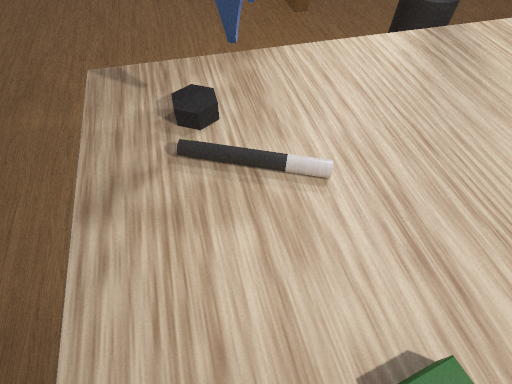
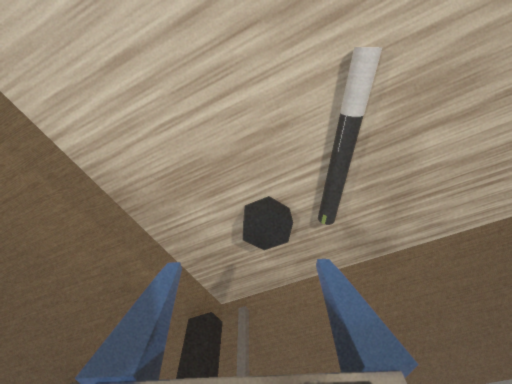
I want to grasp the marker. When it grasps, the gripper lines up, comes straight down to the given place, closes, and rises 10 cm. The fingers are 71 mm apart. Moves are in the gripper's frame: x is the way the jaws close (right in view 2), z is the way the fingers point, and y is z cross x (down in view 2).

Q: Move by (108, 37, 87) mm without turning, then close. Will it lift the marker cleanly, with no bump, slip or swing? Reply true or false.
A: false

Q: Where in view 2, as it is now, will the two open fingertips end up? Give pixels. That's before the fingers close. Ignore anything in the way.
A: (324, 211) and (398, 210)

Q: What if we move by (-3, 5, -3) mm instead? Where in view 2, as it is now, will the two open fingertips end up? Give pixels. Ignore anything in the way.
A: (175, 277) and (310, 273)

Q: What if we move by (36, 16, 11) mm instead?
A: (250, 266) and (365, 263)
